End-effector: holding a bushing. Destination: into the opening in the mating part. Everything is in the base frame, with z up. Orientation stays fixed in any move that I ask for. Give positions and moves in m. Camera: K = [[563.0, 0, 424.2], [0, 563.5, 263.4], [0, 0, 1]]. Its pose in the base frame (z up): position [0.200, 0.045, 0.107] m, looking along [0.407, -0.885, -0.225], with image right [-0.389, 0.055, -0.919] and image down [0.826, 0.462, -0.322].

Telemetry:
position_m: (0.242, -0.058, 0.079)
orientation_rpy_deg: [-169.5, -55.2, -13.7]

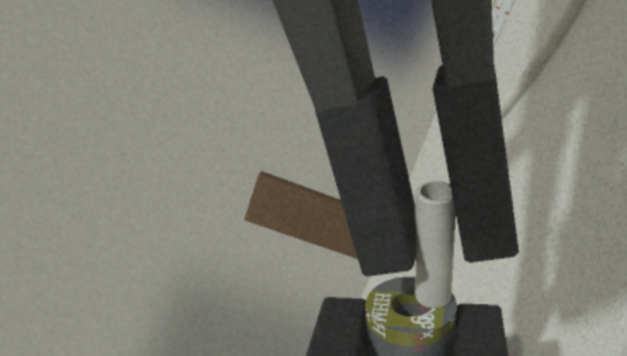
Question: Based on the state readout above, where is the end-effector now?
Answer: (0.242, -0.058, 0.079)
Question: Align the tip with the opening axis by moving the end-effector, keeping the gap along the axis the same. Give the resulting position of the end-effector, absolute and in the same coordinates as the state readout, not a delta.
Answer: (0.244, -0.056, 0.083)
